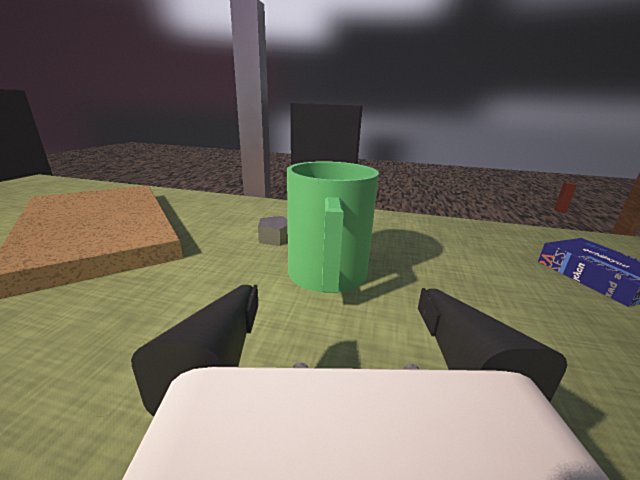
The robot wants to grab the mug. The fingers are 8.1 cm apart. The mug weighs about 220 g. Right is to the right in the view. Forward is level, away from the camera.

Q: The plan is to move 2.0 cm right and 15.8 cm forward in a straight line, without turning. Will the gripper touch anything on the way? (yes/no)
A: yes
